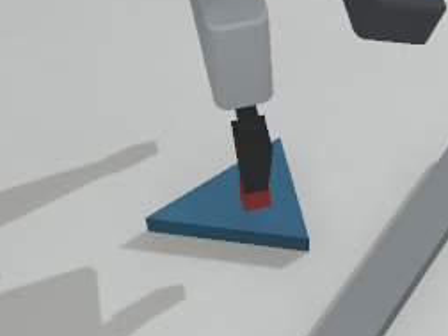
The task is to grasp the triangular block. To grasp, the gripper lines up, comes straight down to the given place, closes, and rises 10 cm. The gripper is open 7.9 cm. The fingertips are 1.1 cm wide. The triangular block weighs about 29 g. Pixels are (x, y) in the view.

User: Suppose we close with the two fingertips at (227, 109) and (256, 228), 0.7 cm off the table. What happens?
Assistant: A finger hits the triangular block on the way in.
